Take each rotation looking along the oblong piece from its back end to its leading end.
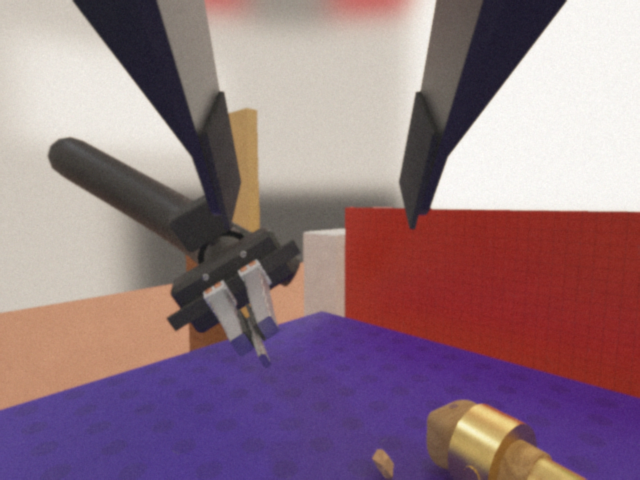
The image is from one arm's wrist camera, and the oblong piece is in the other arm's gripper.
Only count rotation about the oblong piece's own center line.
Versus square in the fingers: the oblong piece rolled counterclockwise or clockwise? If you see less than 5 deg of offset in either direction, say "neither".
neither
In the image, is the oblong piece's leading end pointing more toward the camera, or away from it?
Toward
